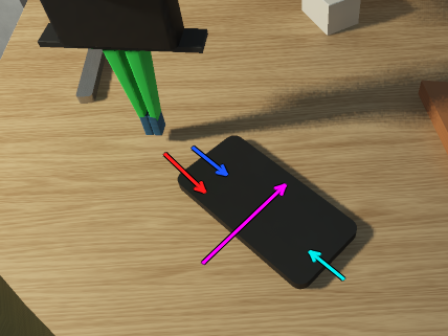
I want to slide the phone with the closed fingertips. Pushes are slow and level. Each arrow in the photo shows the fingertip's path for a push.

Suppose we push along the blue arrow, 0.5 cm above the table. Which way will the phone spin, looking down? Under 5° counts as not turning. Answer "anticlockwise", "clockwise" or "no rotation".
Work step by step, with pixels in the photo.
The push goes from (193, 147) to (226, 174).
In the photo, it goes mostly right.
The center of mass is at (264, 204).
The push's line passes through the center of mass.
Pushing right, through the center of mass, slides it with almost no turn.
Answer: no rotation
